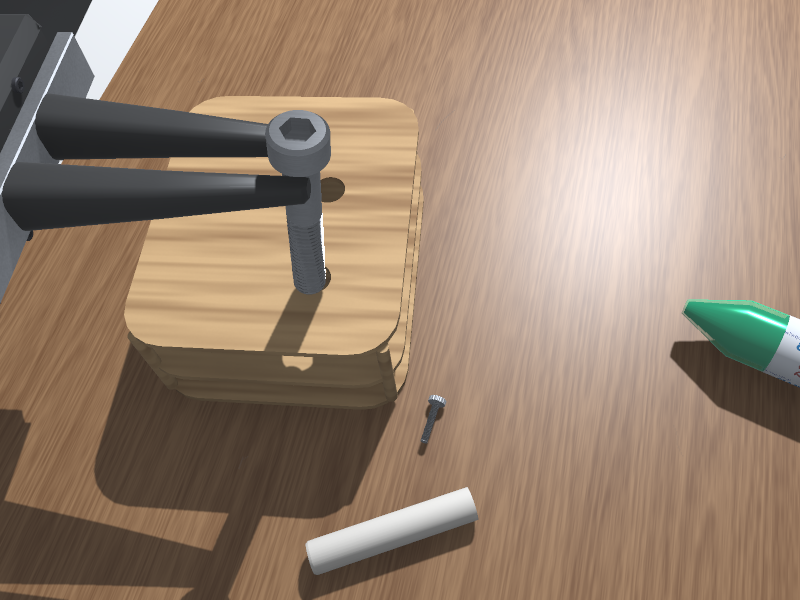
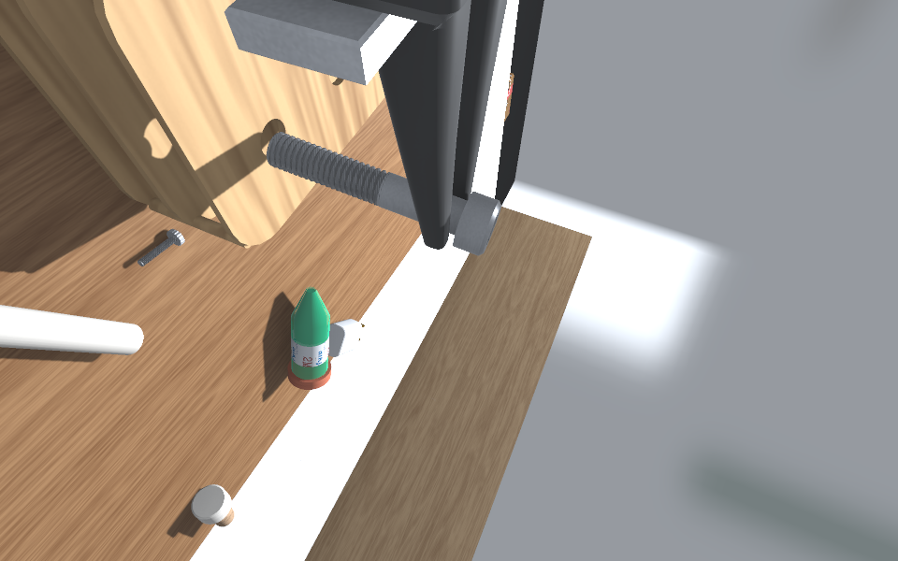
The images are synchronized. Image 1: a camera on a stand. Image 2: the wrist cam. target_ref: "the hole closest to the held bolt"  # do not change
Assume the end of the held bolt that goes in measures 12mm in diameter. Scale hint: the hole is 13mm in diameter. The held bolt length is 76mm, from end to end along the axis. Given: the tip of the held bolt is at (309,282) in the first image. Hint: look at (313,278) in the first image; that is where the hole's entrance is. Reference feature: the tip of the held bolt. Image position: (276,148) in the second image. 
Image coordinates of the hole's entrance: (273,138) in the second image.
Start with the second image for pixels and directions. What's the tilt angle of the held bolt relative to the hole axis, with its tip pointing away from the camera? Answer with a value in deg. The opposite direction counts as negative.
-7
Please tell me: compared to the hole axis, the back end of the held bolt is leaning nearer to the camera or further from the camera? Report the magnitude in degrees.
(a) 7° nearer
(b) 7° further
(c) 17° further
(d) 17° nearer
b
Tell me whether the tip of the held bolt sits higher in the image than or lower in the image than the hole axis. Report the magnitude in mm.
3.1 mm lower
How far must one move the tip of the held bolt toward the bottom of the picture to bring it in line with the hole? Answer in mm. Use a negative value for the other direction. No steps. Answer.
-3.1
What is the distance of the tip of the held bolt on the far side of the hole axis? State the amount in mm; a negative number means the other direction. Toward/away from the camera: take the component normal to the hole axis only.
-2.8
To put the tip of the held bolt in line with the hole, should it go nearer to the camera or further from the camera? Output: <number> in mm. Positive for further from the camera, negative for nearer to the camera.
2.8
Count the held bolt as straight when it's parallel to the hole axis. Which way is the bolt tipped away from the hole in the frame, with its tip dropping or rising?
rising
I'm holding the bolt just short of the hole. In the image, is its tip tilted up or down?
Up
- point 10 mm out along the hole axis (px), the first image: (309,263)
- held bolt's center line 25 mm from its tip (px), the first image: (306,240)
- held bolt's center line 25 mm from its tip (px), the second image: (344,174)
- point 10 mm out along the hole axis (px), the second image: (298,146)
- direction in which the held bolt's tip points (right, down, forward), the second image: [-0.93, -0.36, 0.09]
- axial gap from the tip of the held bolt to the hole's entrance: 3.9 mm
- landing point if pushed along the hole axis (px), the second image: (266,145)
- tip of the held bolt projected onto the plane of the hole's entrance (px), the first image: (311,287)
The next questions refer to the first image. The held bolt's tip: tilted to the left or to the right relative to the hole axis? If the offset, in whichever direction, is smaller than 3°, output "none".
left
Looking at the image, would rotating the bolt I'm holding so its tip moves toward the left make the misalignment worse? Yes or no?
Yes
